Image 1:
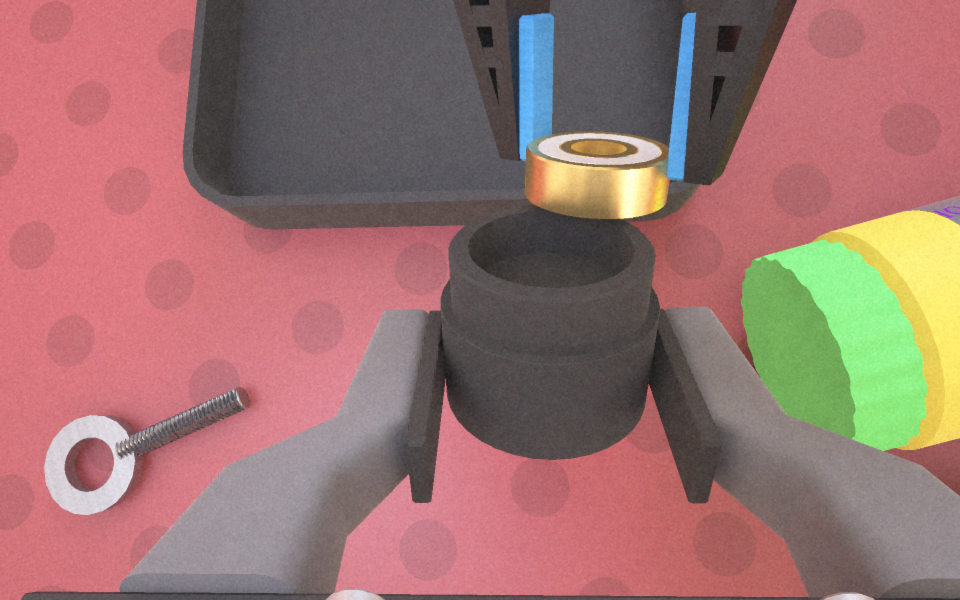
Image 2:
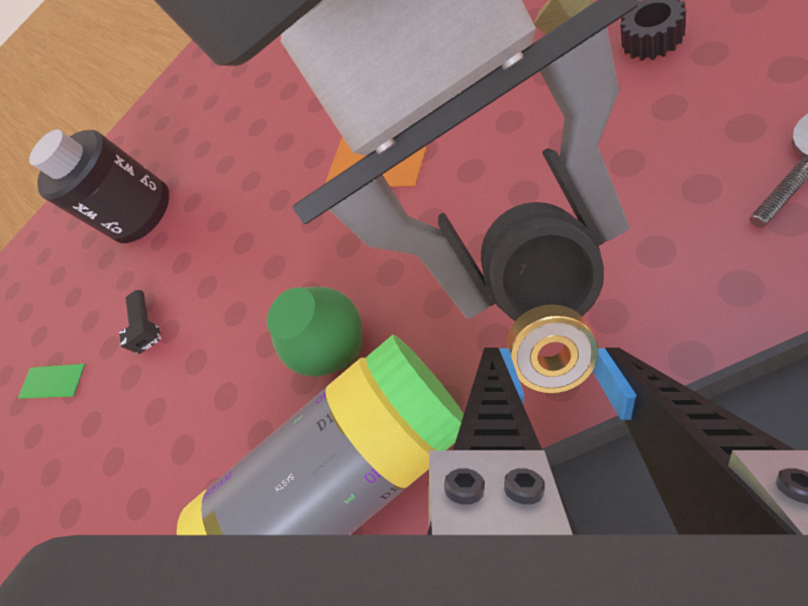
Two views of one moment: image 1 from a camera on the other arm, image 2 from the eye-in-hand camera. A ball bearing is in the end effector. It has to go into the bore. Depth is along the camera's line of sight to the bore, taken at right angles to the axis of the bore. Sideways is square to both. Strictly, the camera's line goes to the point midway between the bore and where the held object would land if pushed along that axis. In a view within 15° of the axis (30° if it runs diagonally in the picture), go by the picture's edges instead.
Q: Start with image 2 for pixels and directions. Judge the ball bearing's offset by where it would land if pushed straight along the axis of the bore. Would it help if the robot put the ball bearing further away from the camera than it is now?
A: No

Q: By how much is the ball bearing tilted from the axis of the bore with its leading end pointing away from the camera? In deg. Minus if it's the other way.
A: -4
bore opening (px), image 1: (550, 244)
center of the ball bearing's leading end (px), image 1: (594, 193)
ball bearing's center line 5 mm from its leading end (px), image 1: (597, 161)
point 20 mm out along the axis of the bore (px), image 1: (556, 87)
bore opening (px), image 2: (547, 278)
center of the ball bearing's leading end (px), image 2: (548, 342)
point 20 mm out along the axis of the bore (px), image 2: (564, 306)
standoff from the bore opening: 1 mm
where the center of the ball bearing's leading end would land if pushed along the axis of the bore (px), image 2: (548, 341)
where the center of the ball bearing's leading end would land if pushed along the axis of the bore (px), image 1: (594, 199)
